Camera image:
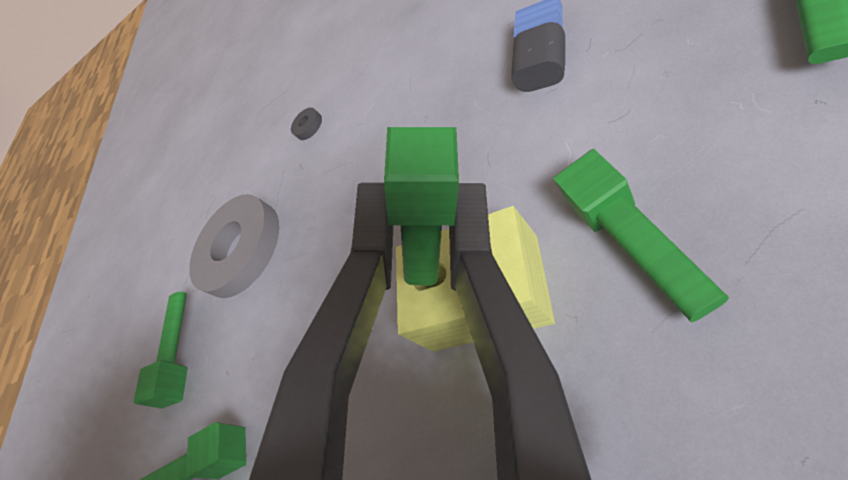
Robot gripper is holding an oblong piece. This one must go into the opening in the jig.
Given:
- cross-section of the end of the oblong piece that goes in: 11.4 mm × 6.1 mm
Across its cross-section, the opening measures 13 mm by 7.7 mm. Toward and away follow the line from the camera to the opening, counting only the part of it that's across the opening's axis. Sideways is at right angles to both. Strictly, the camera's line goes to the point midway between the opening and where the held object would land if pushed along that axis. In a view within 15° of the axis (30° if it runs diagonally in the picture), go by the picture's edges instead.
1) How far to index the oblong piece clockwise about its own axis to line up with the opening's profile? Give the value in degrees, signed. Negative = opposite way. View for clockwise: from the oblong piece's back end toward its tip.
-3
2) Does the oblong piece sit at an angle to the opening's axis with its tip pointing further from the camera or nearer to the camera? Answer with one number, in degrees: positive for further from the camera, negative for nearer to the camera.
22
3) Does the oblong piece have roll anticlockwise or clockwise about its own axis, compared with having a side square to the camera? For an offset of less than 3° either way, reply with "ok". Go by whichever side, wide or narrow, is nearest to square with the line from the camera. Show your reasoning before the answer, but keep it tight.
Across its tip, its midline runs from [403, 277] to [438, 277]
Square to the camera, that would run from [403, 277] to [438, 277]
So it's rolled about 0°
Final answer: ok
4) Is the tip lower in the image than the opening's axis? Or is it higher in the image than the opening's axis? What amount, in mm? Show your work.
Tip at [420, 277], opening at [428, 277]
Gap along the axis ≈ 5.4 mm
Pushed straight in, it lands at [429, 283]
Its miss has a component of 4.6 px toward the bottom of the picture
Scale that way ≈ 2.97 px/mm
Offset = 4.6 / 2.97 = 1.5 mm
Final answer: Lower, 1.5 mm
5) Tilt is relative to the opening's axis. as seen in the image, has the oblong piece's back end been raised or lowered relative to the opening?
it's been raised.
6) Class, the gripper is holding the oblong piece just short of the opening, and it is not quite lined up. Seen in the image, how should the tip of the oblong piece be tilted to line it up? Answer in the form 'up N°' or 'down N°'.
up 22°
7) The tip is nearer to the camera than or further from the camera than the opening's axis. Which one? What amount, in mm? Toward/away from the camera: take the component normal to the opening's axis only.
Nearer, 1.6 mm
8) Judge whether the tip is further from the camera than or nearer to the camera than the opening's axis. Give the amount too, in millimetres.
Nearer, 1.6 mm
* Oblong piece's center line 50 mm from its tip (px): [421, 180]
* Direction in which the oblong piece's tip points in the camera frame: [0.01, 0.53, 0.85]
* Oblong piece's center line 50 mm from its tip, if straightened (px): [318, 203]
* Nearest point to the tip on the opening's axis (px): [420, 271]
